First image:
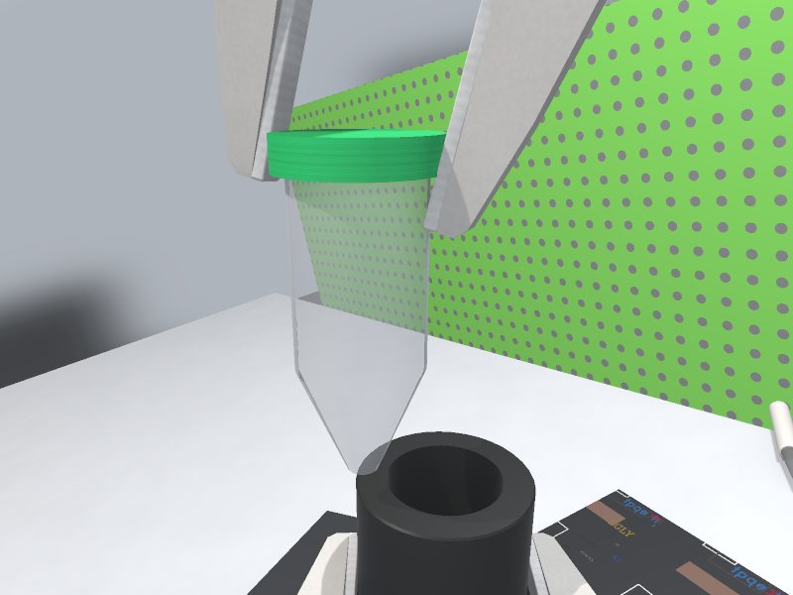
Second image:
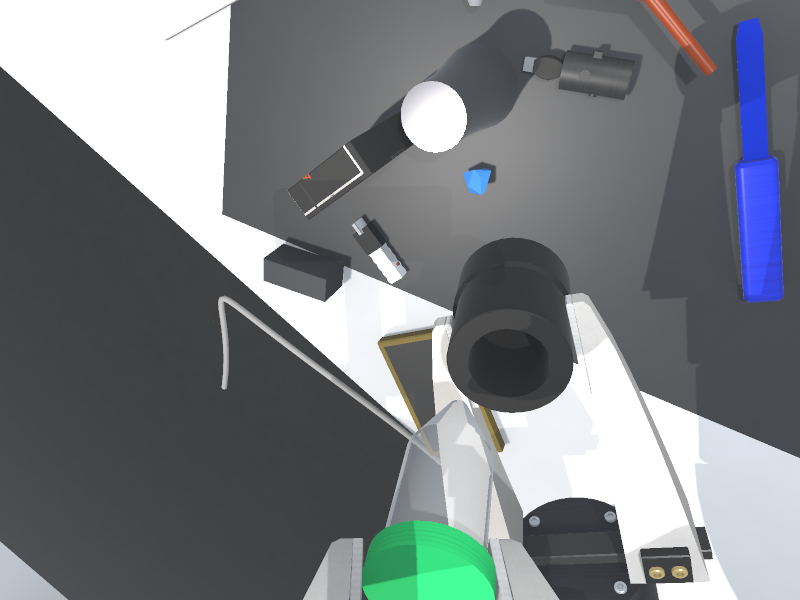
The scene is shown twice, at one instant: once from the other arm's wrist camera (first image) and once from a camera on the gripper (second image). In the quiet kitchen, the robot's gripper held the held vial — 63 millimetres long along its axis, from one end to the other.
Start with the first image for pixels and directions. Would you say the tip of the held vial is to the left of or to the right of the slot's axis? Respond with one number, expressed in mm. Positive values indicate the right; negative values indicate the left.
-16.8

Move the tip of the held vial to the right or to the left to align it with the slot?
right

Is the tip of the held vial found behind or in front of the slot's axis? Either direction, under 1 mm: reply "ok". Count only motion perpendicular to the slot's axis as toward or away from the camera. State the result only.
in front
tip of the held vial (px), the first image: (363, 465)
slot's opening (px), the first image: (444, 477)
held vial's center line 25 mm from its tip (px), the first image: (361, 348)
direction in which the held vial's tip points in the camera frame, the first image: [0.00, 0.95, 0.31]
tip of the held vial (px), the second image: (458, 407)
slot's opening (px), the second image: (508, 364)
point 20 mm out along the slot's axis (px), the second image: (505, 405)
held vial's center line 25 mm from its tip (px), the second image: (448, 466)
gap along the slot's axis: 8.1 mm
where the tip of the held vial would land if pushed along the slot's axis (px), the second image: (461, 391)
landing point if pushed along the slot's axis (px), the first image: (363, 500)
